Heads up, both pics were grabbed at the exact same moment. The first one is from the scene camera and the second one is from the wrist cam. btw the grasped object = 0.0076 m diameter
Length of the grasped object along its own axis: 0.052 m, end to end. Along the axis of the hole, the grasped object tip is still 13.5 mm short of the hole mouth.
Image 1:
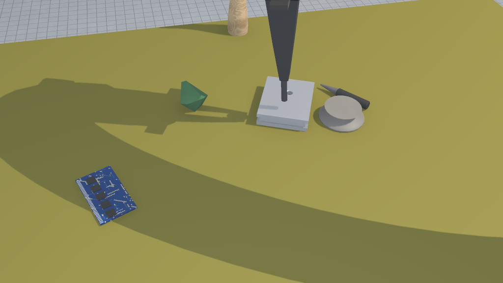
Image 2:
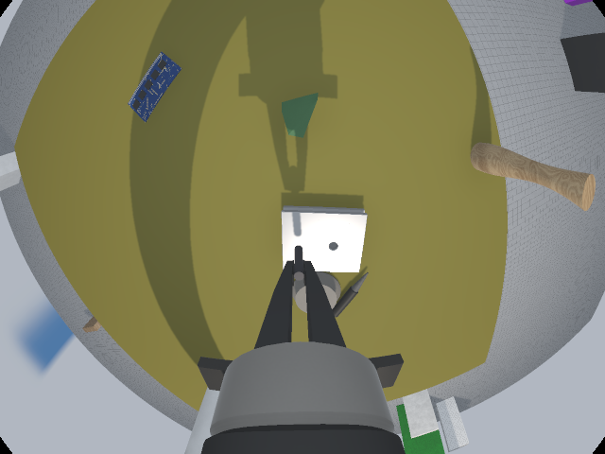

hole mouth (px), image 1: (289, 92)
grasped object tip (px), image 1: (284, 100)
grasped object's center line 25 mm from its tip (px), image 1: (284, 83)
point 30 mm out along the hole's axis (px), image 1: (291, 74)
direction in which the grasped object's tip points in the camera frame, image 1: [0.05, 0.78, 0.62]
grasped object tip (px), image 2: (298, 248)
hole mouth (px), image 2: (333, 246)
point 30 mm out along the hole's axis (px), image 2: (335, 262)
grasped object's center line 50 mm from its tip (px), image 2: (298, 274)
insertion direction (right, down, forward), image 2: [0.05, -0.39, 0.92]
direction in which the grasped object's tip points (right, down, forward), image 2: [-0.02, -0.30, 0.95]
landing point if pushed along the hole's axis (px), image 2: (299, 242)
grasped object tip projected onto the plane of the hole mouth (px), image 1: (283, 108)

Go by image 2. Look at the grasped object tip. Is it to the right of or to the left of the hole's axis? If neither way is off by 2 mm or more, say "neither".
left

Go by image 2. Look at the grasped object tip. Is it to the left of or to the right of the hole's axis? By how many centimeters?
left, 3.4 cm

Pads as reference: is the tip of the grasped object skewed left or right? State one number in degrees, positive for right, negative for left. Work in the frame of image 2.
0.0

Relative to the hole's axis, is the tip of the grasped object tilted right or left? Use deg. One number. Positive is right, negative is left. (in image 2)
-4.5

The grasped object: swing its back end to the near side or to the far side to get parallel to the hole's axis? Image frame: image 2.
far side

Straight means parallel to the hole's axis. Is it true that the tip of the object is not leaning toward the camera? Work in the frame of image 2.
Yes

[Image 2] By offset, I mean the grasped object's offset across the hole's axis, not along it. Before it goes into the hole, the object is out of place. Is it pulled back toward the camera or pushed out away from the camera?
Pulled back

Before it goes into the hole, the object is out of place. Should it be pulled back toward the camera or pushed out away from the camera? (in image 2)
Pushed out

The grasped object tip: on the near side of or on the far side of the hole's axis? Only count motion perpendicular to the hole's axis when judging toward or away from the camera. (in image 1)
near side

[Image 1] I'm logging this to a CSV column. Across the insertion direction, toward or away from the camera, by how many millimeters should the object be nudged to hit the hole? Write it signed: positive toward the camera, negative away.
-34
